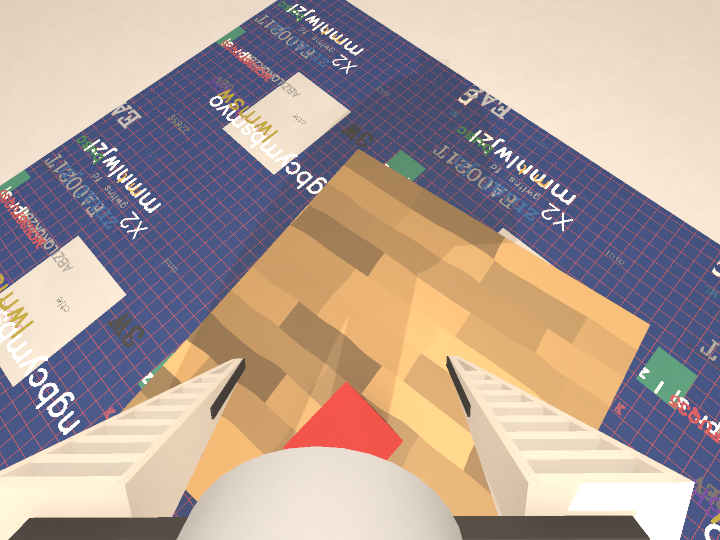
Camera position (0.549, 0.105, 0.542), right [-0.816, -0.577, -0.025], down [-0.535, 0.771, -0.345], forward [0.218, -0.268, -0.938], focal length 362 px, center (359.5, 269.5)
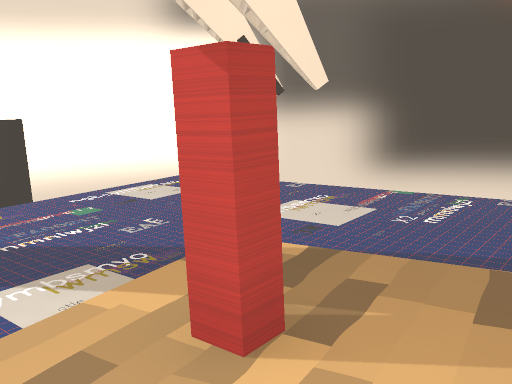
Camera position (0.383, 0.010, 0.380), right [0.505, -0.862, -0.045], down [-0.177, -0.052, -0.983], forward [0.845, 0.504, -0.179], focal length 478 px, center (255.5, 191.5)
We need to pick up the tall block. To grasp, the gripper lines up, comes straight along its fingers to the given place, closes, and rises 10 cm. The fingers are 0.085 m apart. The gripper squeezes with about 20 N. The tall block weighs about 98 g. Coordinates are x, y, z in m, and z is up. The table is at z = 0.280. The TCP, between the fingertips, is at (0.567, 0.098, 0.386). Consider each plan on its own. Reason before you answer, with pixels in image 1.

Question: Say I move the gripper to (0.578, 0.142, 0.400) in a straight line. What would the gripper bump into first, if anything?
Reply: Path of the gripper's tip: (345, 362) to (244, 442)
Height above the table: 0.106 m to 0.120 m
After 0.030 m, a finger hits the tall block at (402, 441).
Answer: The tall block

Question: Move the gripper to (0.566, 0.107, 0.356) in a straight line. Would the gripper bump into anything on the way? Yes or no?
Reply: Path of the gripper's tip: (345, 362) to (340, 385)
Height above the table: 0.106 m to 0.076 m
Nothing is in the way.
Answer: No

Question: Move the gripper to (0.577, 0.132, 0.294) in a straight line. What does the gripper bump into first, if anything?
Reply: Path of the gripper's tip: (345, 362) to (310, 412)
Height above the table: 0.106 m to 0.014 m
After 0.049 m, the body of the gripper hits the tall block at (339, 514).
Answer: The tall block

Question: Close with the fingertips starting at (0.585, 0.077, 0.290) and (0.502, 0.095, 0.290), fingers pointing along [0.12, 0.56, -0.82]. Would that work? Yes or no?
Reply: Open fingertips: (349, 336) and (439, 434)
Their height above the table: 0.010 m
Way in: clear.
Between the pads: nothing. They close 0.022 m to the side of it.
Answer: No

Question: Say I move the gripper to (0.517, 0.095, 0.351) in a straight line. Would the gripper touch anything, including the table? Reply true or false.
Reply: Path of the gripper's tip: (345, 362) to (435, 425)
Height above the table: 0.106 m to 0.071 m
After 0.033 m, a finger hits the tall block at (293, 442).
Answer: true
